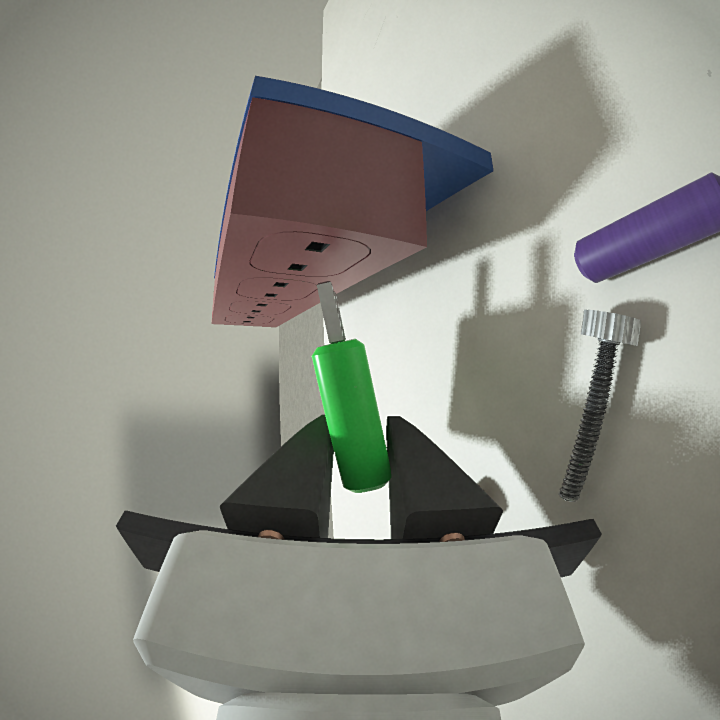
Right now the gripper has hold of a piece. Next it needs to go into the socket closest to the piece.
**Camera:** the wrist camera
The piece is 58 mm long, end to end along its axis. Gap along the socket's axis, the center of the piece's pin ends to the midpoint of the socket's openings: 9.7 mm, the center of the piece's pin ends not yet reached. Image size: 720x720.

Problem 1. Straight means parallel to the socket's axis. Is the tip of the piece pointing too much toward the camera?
Yes

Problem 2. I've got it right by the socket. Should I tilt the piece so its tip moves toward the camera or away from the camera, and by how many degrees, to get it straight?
Tip away from the camera, 4°

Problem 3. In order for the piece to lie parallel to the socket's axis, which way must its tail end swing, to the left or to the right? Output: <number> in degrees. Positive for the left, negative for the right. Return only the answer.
14

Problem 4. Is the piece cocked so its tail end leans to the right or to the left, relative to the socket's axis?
Right

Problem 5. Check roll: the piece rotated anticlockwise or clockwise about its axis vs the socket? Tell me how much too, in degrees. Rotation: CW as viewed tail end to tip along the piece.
Anticlockwise, 24°

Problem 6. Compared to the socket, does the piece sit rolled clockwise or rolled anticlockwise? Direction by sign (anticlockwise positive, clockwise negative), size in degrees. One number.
24
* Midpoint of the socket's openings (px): (306, 258)
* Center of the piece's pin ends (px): (327, 288)
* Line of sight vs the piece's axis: 82°
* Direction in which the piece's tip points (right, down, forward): [-0.21, -0.97, -0.08]
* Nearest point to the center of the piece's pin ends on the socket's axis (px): (304, 287)
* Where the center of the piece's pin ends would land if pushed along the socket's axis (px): (328, 259)
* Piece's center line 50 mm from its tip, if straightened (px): (323, 450)
